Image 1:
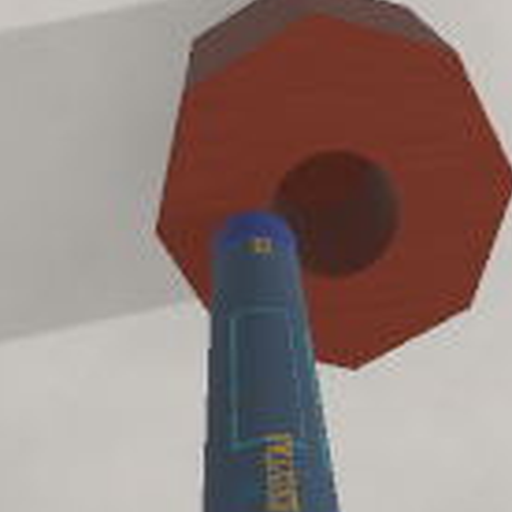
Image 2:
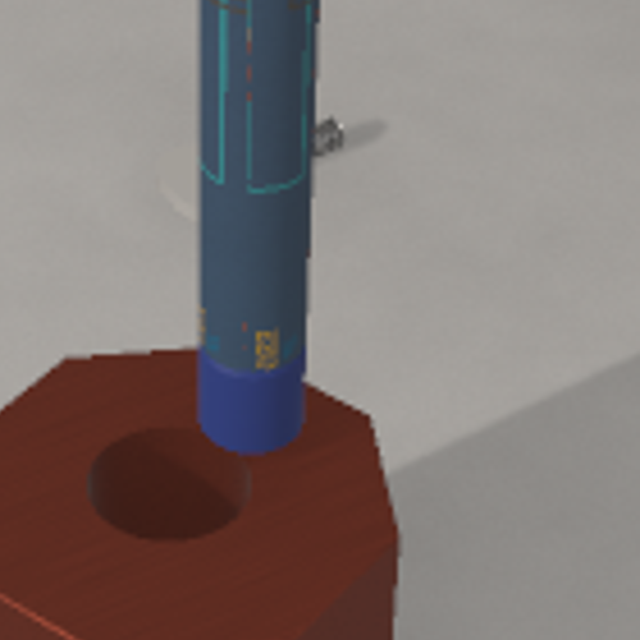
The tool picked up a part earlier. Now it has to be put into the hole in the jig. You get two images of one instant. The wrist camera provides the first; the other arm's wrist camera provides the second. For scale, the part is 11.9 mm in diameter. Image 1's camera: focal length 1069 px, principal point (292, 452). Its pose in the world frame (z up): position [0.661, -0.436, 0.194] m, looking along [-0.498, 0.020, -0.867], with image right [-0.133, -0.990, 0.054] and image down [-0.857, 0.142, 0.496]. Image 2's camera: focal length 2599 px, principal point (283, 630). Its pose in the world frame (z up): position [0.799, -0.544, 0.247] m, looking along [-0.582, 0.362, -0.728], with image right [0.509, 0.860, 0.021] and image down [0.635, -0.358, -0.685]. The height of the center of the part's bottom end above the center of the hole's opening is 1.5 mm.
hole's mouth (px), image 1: (334, 216)
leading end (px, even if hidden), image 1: (254, 248)
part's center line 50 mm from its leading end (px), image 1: (264, 409)
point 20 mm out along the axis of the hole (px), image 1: (348, 264)
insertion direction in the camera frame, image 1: [-0.05, -0.50, 0.87]
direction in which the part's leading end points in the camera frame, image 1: [-0.05, -0.50, 0.87]
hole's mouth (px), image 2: (169, 483)
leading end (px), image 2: (251, 424)
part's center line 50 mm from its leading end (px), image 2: (258, 50)
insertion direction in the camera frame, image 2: [-0.02, 0.68, 0.73]
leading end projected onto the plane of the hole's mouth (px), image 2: (251, 434)
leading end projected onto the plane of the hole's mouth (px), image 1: (254, 244)
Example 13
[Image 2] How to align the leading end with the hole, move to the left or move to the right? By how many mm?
left, 9.3 mm
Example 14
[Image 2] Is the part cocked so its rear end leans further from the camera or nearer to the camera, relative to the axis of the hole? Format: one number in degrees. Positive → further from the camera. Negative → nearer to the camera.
0
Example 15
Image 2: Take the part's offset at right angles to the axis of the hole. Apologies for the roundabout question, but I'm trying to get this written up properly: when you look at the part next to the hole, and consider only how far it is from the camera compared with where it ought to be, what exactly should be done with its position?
Move it closer to the camera
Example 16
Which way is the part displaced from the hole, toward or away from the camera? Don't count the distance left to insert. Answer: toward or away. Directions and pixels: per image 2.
away
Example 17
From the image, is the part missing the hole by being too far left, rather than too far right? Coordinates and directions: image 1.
Yes
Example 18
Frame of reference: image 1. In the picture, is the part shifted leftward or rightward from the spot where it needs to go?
It's shifted leftward.
